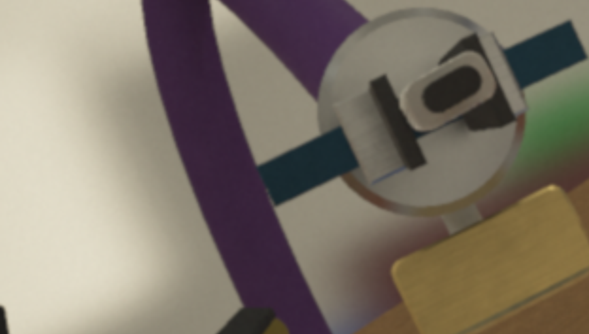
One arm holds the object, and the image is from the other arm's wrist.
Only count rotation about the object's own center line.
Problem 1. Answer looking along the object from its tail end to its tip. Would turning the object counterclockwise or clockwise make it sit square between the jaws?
Counterclockwise

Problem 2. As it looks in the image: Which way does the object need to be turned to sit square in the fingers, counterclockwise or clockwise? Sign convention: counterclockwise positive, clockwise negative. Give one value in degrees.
-4

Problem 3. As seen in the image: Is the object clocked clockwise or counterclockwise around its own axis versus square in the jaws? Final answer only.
Counterclockwise
